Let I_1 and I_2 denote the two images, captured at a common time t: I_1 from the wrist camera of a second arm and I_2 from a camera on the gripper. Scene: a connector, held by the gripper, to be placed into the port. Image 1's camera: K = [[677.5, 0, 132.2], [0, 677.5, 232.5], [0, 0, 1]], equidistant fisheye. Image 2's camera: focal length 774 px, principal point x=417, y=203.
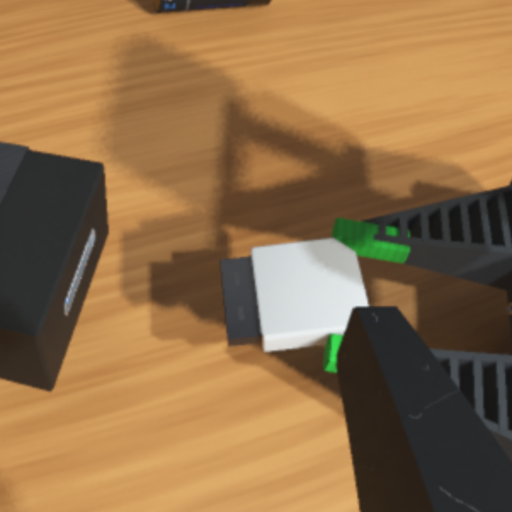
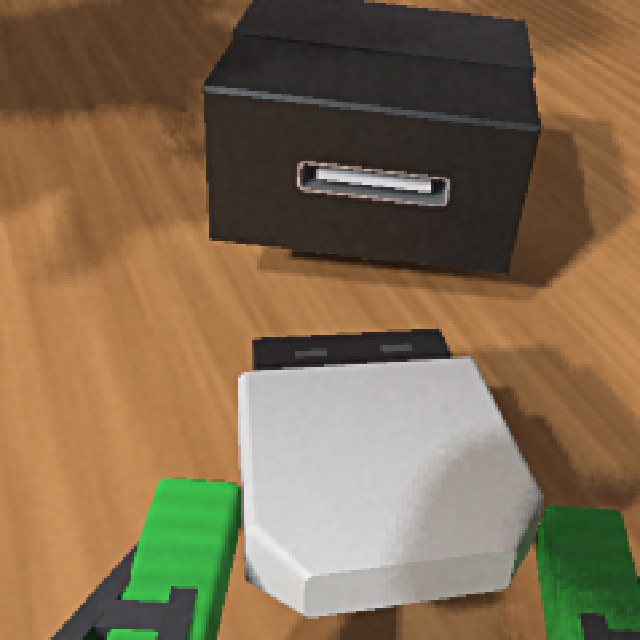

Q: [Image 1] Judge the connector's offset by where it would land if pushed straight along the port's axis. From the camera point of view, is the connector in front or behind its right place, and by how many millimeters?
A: Behind, 1 mm

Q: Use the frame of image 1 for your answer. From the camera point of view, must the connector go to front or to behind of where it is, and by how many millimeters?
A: To front, 1 mm

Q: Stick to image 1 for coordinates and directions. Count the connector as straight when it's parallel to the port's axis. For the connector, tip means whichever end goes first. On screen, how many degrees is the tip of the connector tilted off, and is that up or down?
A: 18.0°, down

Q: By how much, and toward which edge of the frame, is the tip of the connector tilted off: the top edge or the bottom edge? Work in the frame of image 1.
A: 18.0° toward the bottom edge
